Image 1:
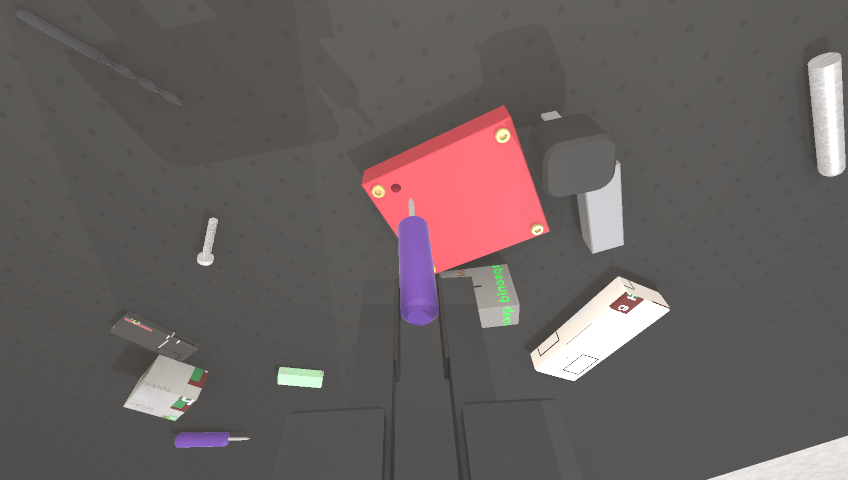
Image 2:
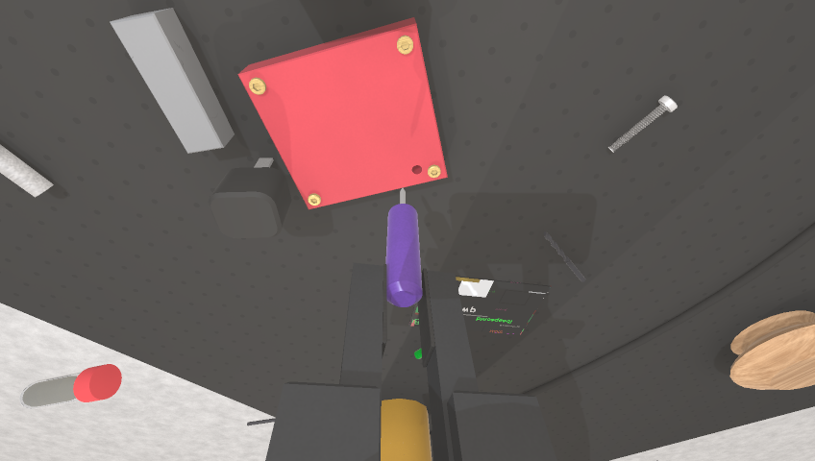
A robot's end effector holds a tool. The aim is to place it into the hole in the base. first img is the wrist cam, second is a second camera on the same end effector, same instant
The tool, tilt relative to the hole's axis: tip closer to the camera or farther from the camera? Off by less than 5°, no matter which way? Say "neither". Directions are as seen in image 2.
neither
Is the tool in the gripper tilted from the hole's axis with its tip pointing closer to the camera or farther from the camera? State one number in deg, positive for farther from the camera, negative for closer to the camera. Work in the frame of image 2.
1
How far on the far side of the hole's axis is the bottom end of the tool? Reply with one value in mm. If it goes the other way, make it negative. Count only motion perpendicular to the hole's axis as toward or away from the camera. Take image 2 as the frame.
0.8
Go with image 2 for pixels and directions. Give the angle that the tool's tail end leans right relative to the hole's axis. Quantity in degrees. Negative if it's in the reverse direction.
-1
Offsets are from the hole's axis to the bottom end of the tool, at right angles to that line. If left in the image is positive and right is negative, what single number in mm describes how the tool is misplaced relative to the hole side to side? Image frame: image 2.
+7.0 mm
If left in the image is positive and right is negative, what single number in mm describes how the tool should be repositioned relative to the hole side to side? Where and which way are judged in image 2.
-7.0 mm
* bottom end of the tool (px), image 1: [410, 198]
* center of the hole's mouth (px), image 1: [395, 188]
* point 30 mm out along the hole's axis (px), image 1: [394, 229]
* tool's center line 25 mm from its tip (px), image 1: [413, 236]
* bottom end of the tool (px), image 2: [402, 187]
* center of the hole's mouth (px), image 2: [417, 169]
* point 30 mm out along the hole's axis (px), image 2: [421, 208]
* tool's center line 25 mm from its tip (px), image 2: [402, 223]
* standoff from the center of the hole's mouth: 12.7 mm
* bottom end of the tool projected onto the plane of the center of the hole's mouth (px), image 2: [401, 172]
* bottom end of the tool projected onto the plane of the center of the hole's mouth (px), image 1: [410, 182]
